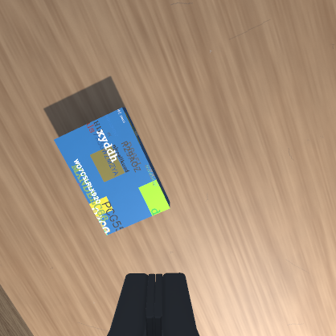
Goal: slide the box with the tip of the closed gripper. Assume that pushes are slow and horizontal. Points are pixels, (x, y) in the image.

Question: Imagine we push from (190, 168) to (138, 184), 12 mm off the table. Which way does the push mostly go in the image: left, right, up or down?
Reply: left

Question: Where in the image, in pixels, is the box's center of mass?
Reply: (115, 172)

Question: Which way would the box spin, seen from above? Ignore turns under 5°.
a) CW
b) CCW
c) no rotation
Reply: a
